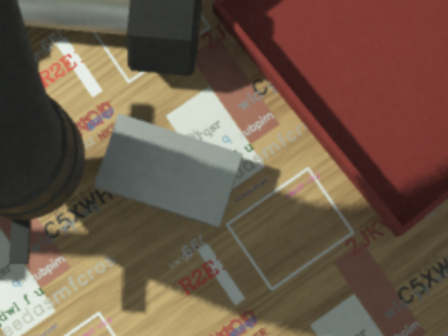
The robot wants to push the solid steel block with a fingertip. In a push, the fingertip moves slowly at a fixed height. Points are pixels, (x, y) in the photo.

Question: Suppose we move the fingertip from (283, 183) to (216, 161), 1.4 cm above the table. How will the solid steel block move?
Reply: It slides, and turns counterclockwise by about 15° (seen from above).

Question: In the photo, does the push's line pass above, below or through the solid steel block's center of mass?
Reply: Above it

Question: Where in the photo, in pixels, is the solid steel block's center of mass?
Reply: (169, 171)

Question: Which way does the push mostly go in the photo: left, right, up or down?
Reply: left
